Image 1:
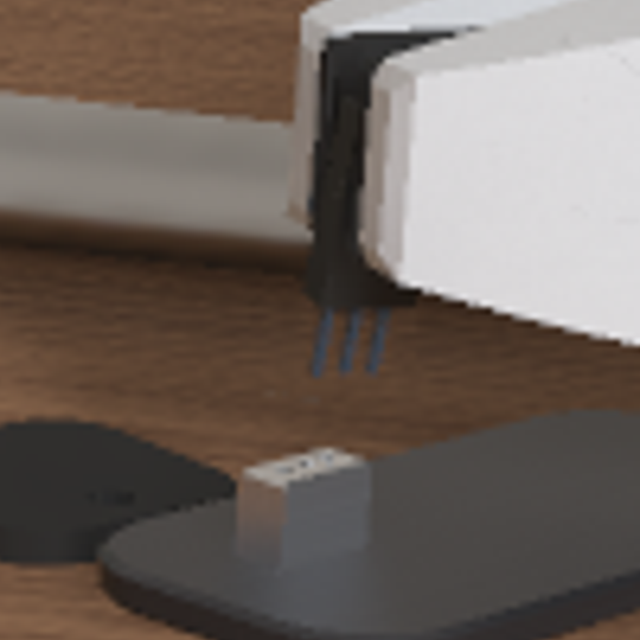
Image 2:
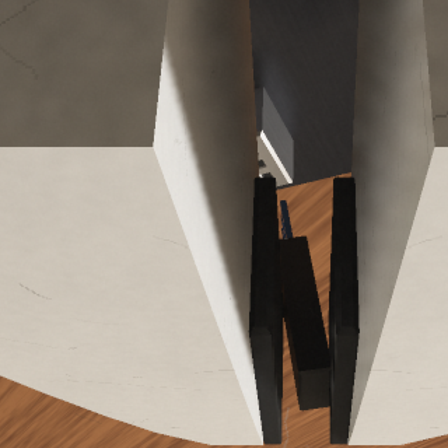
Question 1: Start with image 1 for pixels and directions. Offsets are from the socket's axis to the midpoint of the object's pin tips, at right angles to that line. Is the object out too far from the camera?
No

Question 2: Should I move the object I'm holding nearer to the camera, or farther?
I should move it farther.

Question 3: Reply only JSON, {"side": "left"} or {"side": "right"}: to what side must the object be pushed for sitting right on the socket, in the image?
{"side": "left"}

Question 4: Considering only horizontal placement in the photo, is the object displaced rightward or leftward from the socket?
It's displaced rightward.

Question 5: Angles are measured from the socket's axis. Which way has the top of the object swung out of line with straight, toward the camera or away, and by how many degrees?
Toward the camera, 6.6°

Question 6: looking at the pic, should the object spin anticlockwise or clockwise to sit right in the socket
anticlockwise

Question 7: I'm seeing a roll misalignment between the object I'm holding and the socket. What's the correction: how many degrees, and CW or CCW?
20.2° CCW

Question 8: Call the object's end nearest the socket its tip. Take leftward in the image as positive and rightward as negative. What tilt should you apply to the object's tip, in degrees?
-6.7°

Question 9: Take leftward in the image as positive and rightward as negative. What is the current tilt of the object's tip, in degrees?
6.7°

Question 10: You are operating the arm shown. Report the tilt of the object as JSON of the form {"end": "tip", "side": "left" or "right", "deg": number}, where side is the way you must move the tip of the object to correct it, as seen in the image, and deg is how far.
{"end": "tip", "side": "right", "deg": 6.7}
